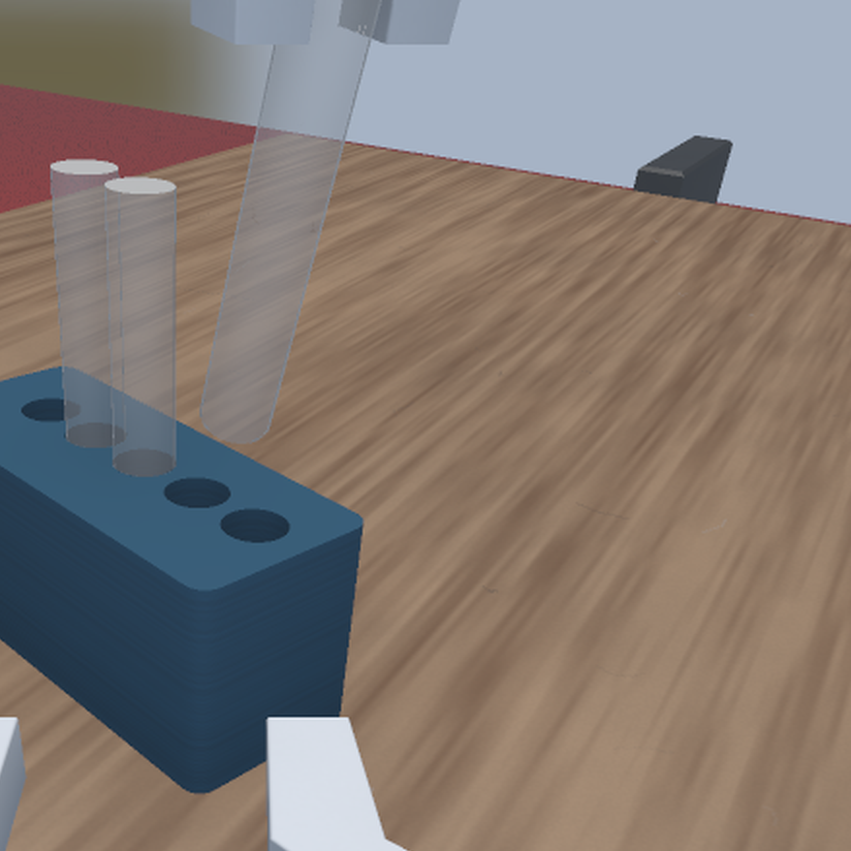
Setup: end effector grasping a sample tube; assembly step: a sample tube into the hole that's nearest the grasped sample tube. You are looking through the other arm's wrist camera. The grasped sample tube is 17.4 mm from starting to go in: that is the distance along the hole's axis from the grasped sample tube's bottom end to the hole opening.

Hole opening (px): [255, 525]
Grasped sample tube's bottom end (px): [233, 423]
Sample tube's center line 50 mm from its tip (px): [317, 63]
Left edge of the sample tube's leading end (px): [202, 417]
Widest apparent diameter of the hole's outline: 70 px
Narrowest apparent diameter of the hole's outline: 33 px
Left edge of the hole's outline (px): [220, 523]
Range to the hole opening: 17.5 cm
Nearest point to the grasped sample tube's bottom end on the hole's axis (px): [260, 421]
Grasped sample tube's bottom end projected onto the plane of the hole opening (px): [229, 527]
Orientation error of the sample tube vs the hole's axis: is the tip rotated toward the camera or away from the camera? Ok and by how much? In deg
Away, 11°
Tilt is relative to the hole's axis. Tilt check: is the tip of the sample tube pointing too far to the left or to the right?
left
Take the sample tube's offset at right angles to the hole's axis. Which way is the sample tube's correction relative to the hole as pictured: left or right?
Right
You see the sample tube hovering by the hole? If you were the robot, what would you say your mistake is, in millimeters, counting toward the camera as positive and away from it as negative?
+1.1 mm
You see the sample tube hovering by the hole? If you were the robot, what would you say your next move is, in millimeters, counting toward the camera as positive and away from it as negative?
-1.1 mm
